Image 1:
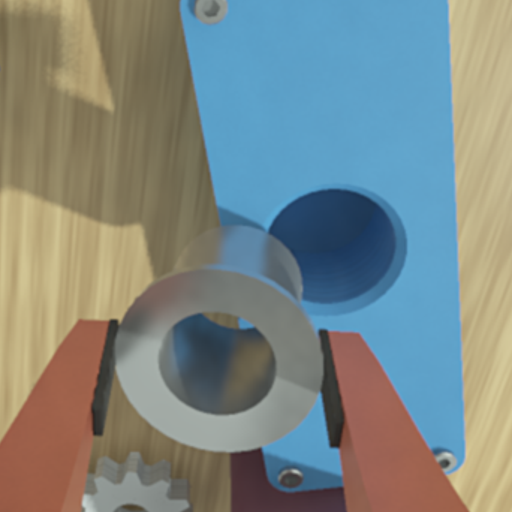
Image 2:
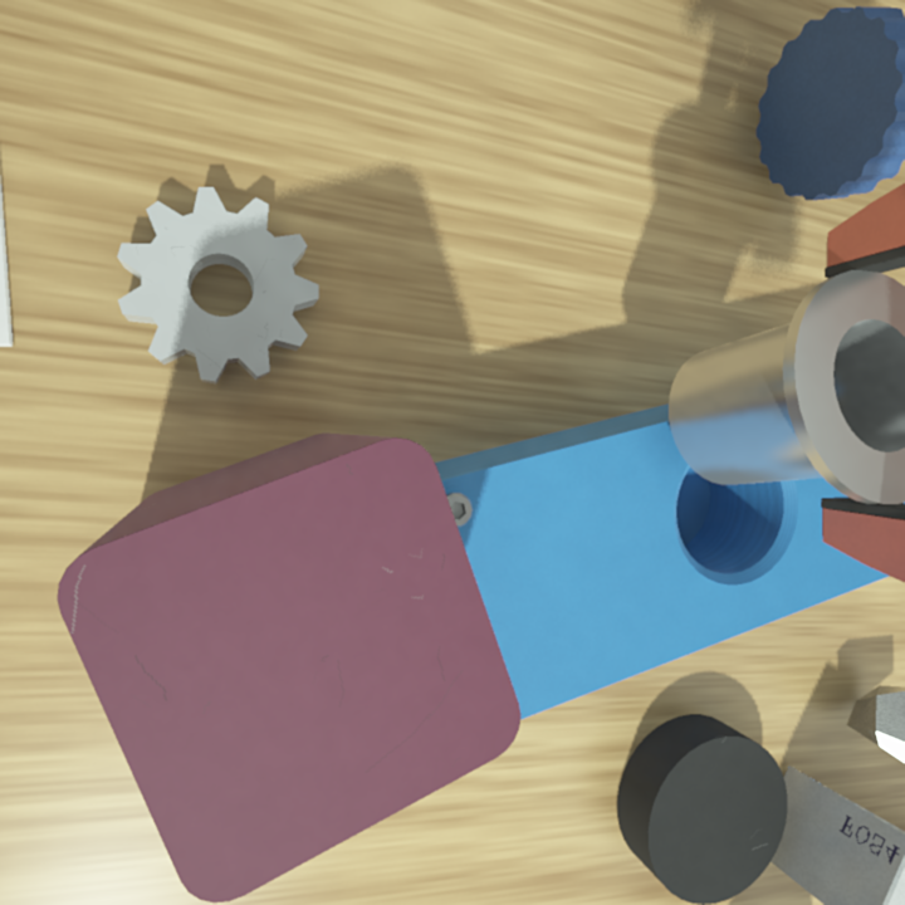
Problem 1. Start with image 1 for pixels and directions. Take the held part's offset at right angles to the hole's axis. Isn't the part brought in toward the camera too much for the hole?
No
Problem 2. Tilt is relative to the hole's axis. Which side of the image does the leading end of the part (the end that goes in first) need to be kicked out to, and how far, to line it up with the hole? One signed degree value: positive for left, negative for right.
7°
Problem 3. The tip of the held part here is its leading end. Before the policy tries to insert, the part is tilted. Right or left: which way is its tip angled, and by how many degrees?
Right, 7 degrees
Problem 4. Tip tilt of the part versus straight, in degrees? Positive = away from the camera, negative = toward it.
+6°
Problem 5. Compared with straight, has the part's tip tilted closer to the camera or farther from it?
Farther from the camera.
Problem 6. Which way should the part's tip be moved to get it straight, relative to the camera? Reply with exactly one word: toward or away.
toward
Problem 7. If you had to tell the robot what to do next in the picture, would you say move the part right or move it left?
I'd say move it right.
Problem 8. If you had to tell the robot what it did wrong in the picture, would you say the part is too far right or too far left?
I'd say it's too far left.
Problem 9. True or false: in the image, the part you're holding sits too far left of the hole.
True
